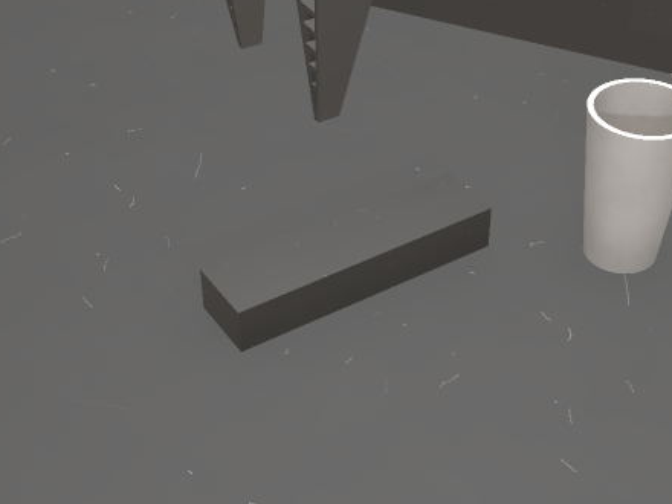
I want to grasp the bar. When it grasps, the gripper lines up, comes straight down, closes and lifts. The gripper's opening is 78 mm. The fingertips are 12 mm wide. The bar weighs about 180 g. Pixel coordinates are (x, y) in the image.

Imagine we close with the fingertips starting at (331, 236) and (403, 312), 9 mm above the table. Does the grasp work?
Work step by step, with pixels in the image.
Way in: clear.
The fingers overlap it by 19 mm from their tips.
Width at the pads: 42 mm
Once gripped, the pads press on it head-on.
Weight: about 180 g
Center of mass: (350, 257), 3 mm horizontally from the middle of where it's gripped
The pads can hold that.
Answer: Yes.
